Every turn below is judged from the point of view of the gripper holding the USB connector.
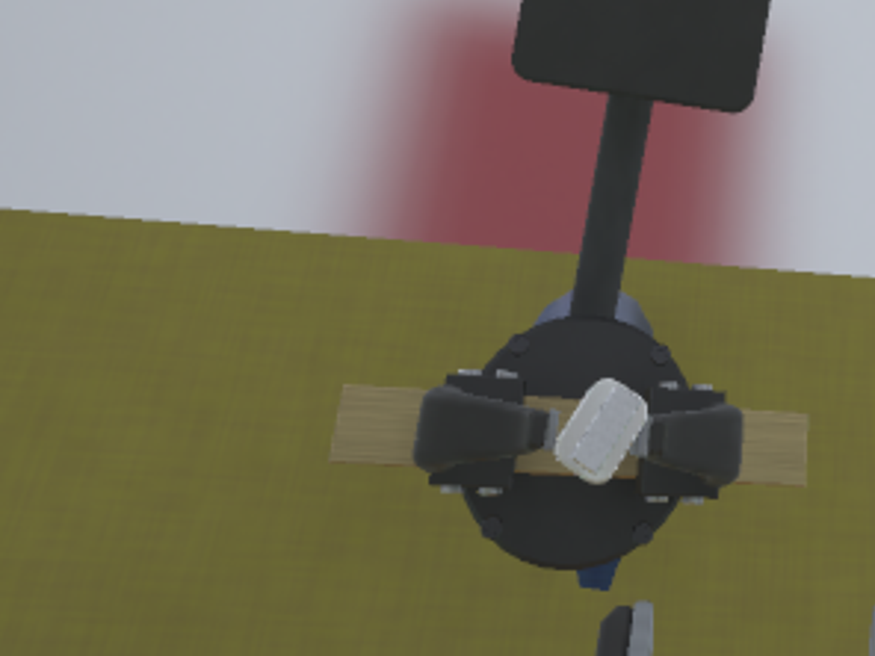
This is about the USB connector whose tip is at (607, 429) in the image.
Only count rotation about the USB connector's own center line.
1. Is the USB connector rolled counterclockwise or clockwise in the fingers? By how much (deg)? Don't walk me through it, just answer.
counterclockwise, 28°
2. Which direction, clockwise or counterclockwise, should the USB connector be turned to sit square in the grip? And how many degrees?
clockwise, 28°
